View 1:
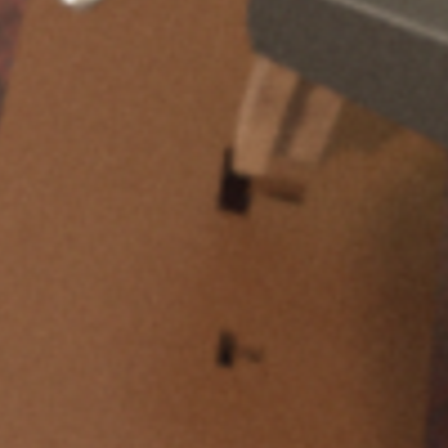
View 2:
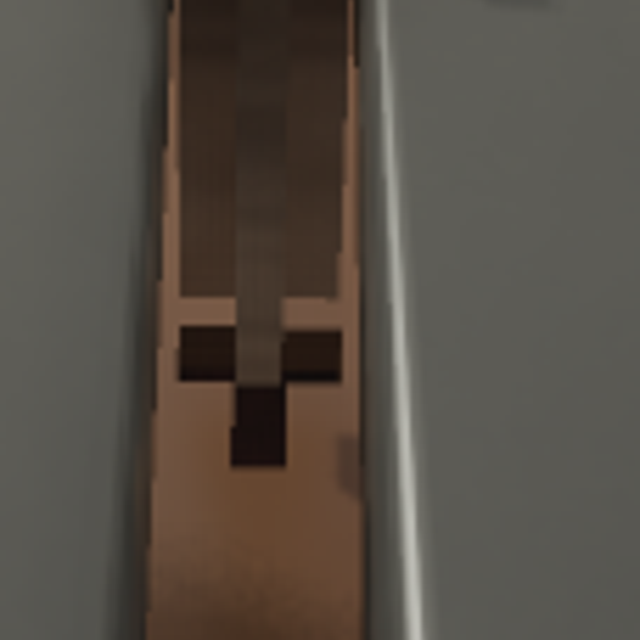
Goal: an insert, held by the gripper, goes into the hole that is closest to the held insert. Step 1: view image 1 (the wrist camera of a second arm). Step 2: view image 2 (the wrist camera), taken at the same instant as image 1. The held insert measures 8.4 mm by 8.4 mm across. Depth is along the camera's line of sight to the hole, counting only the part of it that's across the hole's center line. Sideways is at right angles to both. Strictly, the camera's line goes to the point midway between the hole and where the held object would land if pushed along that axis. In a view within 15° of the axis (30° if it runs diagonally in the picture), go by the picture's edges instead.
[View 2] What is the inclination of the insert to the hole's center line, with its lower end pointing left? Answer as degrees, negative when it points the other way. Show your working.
Lower end at (259, 316)
20 mm back along its center line: (262, 66)
If it were straight, that would be at (262, 66)
The difference has a component of 0.0 px left
At about 20.76 px/mm, that's 0.0 / 20.76 = 0.0 mm
Its upper end leans asin(0.0 / 20) = 0° that way
So: 0

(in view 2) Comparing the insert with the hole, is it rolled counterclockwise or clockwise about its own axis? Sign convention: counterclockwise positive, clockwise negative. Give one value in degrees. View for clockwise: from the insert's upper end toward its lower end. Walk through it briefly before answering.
Across its lower end, its midline runs from (179, 314) to (339, 317)
Matched to the hole, that would run from (179, 314) to (339, 317)
So it's rolled about 0°
So: 0

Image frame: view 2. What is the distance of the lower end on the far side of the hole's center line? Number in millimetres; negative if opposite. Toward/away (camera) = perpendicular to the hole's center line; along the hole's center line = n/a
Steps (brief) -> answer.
View 2: lower end at (259, 316), hole at (259, 396)
View 1: lower end at (277, 146), hole at (263, 185)
Let g be the gap along the axis, d the offset away from view 2's camera, and s the offset to the right in view 2
s ≈ -0.1 mm
In view 2 it looks 4.1 mm out along the axis: 0.56 g + 0.83 d = 4.1
In view 1 it looks 4.3 mm out along the axis: 0.61 g - 0.13 d + 0.78 s = 4.3
Solving: g = 7.2 mm, d = 0.1 mm
So: 0.1
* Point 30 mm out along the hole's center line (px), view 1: (329, 5)
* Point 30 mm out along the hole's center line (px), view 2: (264, 28)
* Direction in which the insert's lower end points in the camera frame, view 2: [0.00, 0.76, 0.65]
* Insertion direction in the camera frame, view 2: [0.00, 0.76, 0.65]
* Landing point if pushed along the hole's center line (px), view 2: (258, 396)
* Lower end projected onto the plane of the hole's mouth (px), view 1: (262, 186)

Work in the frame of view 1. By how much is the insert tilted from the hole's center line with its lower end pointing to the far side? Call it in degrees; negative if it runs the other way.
0
